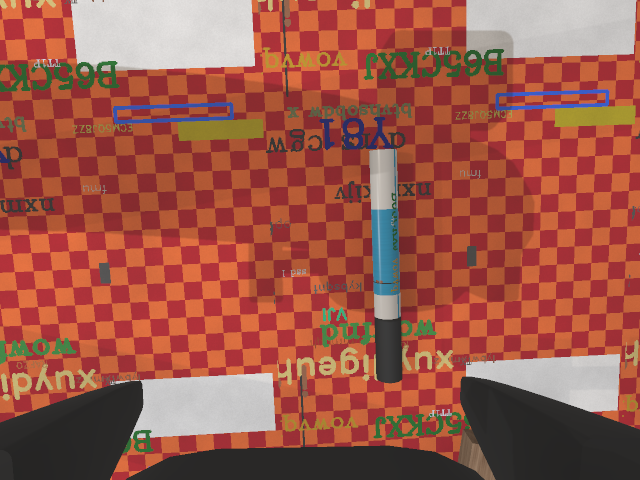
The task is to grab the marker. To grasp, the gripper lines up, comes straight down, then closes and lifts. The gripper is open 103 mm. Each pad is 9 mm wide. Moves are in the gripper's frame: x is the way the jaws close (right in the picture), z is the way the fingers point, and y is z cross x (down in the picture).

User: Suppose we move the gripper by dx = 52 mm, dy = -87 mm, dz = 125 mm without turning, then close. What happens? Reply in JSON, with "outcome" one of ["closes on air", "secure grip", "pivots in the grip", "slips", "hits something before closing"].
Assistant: {"outcome": "secure grip"}

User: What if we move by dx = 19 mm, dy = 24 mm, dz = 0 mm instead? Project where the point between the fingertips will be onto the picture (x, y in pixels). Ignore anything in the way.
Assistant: [361, 460]

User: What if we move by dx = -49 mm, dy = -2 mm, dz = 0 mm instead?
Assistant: [150, 389]

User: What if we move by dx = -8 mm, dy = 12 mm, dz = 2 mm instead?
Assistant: [279, 423]

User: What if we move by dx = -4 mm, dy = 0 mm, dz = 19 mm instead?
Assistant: [294, 367]

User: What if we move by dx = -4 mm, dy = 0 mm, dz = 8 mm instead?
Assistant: [292, 381]

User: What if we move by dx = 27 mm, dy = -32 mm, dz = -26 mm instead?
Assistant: [406, 319]
